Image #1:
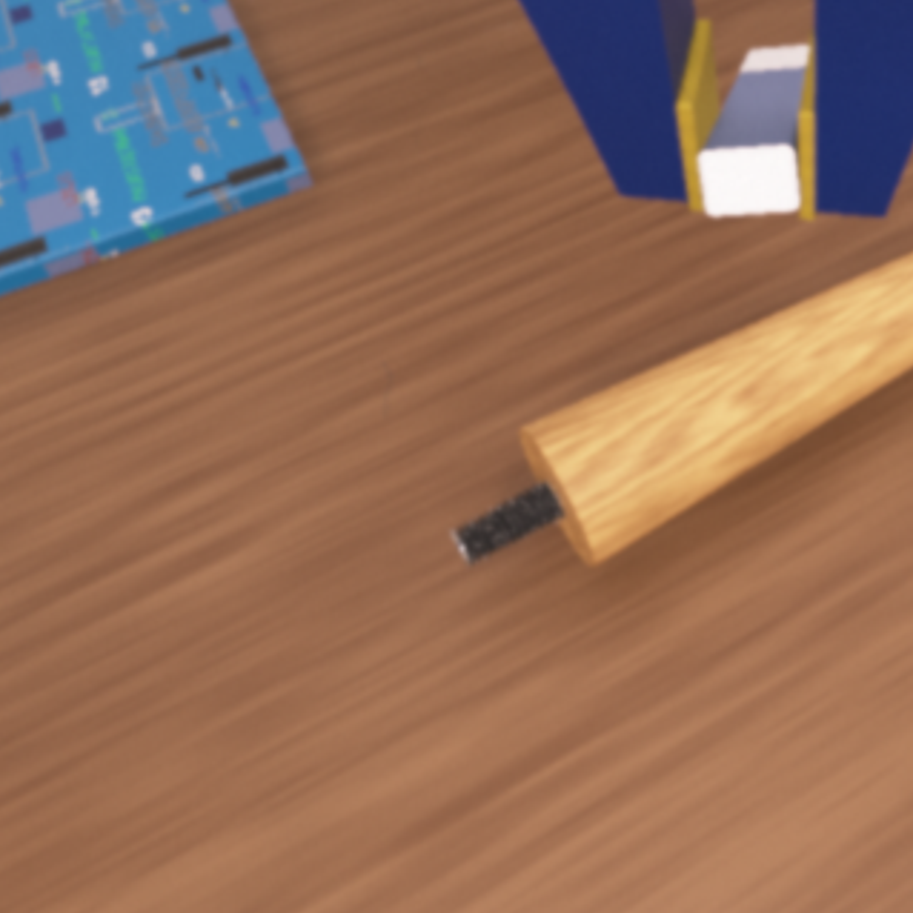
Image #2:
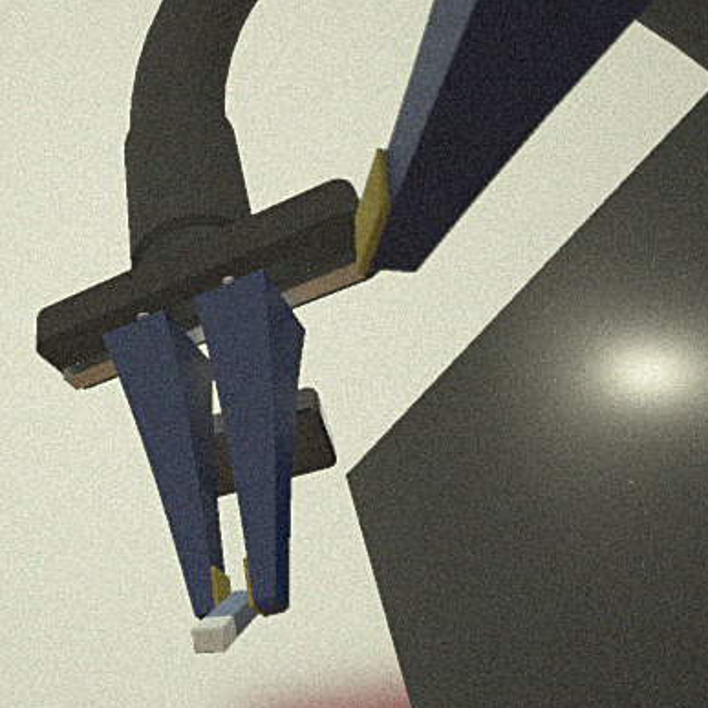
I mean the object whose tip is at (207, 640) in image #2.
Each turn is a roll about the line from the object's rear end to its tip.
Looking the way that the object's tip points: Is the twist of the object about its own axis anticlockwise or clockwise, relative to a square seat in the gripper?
anticlockwise

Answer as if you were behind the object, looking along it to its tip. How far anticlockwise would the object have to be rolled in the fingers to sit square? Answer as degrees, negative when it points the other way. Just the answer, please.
-8

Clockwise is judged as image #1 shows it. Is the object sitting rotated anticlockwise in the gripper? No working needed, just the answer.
yes
